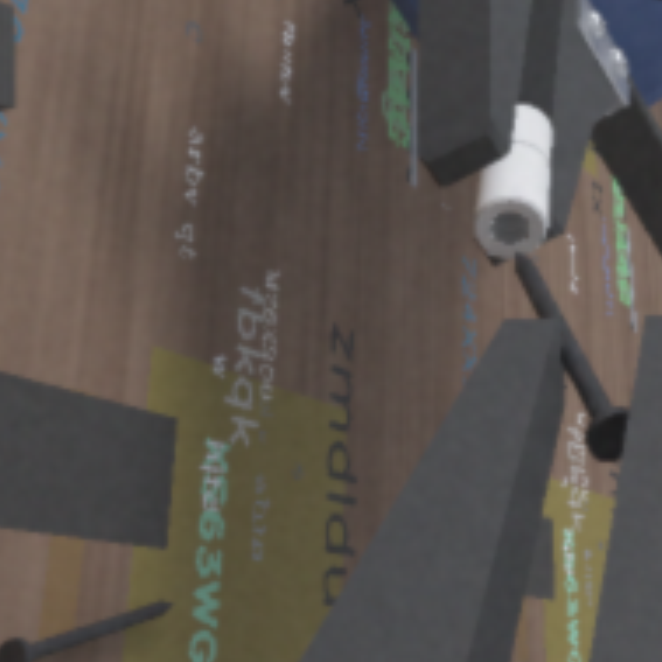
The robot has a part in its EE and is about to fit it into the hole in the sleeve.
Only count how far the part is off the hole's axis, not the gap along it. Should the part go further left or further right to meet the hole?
left
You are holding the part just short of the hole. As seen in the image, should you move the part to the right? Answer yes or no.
No
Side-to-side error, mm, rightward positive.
0.9 mm
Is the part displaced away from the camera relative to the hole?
No
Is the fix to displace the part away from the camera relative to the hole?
Yes
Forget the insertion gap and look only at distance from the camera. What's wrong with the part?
Too close to the camera.
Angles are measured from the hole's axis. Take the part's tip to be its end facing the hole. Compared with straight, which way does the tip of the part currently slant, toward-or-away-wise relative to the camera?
Away from the camera
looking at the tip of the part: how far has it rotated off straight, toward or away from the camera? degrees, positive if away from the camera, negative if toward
+5.0°
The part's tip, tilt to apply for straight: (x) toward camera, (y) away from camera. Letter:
x
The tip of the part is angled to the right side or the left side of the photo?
It is angled to the left side.
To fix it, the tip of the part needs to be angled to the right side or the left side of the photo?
It needs to be angled to the right side.
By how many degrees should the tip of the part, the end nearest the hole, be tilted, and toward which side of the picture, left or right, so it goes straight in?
16.1° to the right
